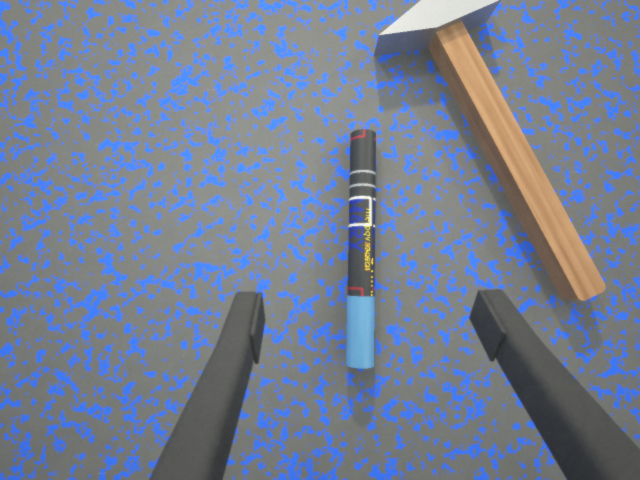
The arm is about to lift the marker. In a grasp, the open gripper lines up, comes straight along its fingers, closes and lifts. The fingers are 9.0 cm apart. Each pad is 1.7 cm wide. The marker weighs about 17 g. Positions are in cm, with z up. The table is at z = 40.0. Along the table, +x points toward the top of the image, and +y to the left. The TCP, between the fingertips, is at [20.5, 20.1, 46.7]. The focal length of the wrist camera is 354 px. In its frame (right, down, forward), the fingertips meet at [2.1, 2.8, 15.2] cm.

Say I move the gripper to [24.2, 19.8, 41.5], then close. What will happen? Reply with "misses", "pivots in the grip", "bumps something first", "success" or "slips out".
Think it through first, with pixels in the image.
Open fingertips: [283, 234] and [436, 233]
Their height above the table: 1.5 cm
Way in: clear.
The fingers overlap it by 0.8 cm from their tips.
Width at the pads: 1.4 cm
Once gripped, the pads press on it about 20° from head-on.
Weight: about 17 g
Center of mass: [361, 246]
The pads can hold that.
Answer: success
